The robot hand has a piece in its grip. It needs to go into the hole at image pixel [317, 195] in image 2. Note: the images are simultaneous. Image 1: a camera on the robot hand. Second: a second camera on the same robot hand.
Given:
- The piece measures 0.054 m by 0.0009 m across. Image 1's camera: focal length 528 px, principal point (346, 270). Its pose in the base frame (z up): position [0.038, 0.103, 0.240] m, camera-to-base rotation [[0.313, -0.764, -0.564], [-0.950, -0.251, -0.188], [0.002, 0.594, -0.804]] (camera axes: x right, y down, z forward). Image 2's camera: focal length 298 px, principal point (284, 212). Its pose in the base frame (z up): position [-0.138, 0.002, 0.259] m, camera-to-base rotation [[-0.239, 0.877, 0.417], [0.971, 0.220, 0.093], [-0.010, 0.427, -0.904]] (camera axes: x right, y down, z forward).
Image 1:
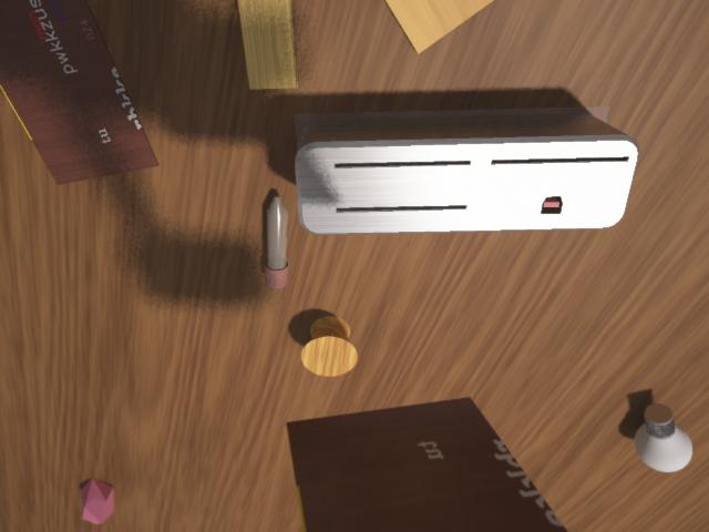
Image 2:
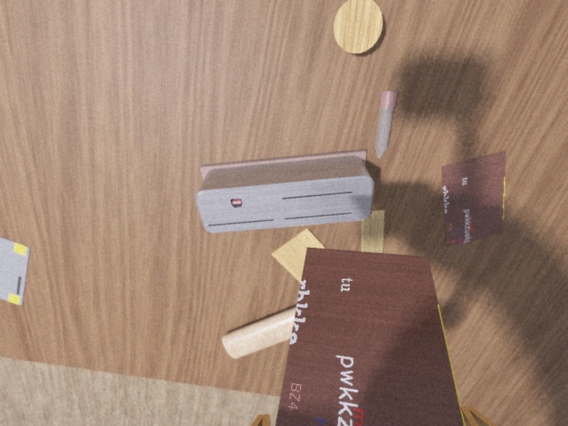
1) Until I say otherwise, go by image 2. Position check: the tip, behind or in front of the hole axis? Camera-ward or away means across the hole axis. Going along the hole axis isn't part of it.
In front
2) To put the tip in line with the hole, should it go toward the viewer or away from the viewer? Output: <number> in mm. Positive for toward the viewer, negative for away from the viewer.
-19.5
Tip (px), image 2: (365, 252)
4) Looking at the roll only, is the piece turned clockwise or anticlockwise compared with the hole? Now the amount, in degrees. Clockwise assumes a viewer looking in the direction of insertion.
1° clockwise
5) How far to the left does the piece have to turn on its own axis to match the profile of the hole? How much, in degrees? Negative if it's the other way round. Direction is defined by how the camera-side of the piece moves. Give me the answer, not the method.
1
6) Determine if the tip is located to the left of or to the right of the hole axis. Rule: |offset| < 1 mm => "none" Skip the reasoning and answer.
Right
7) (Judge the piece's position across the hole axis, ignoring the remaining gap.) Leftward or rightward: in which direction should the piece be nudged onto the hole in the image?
Leftward
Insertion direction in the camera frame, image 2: [0.00, -0.55, 0.84]
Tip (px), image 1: (380, 410)
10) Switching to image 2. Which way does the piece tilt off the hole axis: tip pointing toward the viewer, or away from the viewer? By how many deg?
5° toward
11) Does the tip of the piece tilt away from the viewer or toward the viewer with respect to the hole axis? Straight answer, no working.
Toward
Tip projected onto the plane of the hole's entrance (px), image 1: (368, 257)
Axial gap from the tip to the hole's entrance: 94.6 mm
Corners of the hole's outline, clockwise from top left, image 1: (339, 208), (463, 205), (463, 208), (339, 211)
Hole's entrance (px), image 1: (401, 208)
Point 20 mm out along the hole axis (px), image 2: (320, 209)
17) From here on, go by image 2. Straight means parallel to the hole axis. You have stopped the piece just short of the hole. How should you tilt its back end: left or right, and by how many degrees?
Right, 13°
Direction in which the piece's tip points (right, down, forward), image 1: [-0.20, -0.35, 0.91]
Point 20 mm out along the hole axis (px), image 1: (406, 228)
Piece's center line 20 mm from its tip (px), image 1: (401, 457)
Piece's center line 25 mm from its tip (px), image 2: (365, 298)
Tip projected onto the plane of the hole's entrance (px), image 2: (334, 167)
